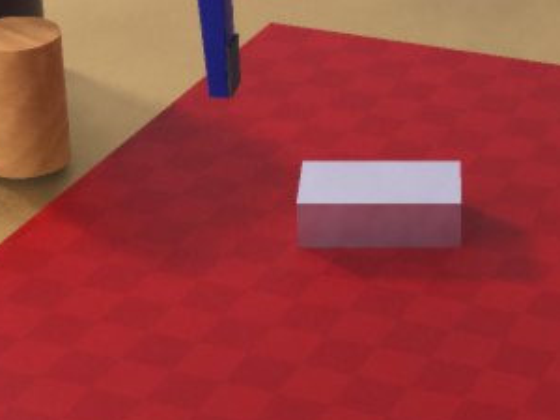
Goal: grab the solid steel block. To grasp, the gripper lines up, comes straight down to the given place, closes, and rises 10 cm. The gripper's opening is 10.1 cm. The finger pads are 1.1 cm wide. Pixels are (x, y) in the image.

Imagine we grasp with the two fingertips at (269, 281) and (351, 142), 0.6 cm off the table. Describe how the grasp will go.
It's held firmly, and lifts cleanly.
